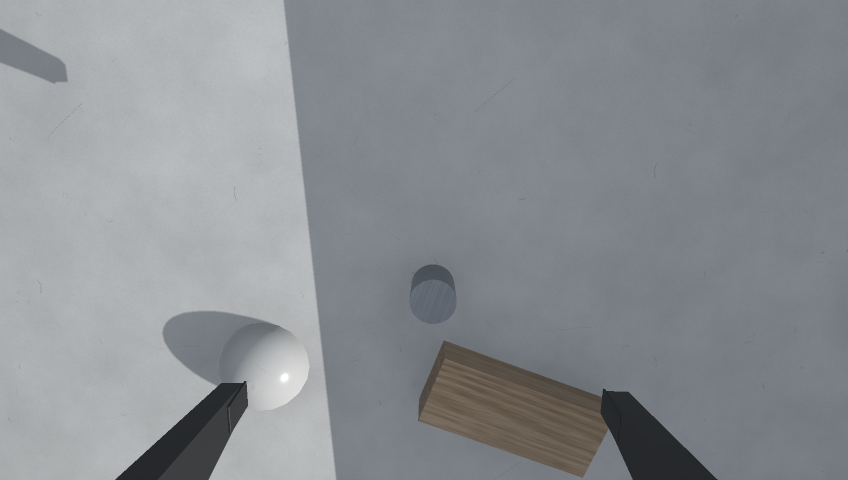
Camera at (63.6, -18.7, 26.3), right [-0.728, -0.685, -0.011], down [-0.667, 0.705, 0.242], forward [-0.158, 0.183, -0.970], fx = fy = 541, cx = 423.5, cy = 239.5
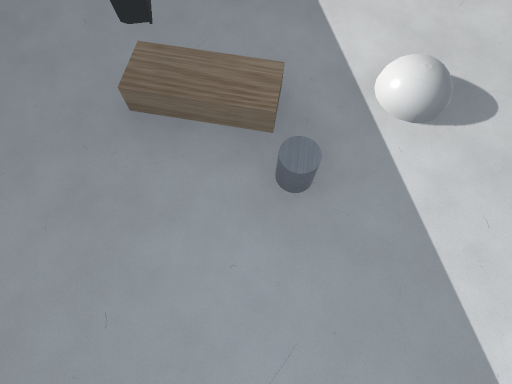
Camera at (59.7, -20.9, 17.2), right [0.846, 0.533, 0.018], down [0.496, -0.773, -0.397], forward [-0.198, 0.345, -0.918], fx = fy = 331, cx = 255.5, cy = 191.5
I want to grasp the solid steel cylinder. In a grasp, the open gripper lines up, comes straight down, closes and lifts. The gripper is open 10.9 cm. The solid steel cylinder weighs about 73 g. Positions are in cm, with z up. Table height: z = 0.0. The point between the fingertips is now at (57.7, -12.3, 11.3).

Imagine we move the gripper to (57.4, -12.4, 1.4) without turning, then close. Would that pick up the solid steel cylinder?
Yes.

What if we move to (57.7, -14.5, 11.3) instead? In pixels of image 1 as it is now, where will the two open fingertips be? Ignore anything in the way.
(294, 344) and (657, 352)

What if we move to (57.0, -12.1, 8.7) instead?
(285, 371) and (589, 378)

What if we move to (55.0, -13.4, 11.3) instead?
(337, 424) and (686, 432)

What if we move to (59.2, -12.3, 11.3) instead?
(209, 362) and (567, 369)

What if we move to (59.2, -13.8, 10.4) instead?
(251, 319) and (595, 326)

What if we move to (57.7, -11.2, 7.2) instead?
(264, 357) and (547, 363)
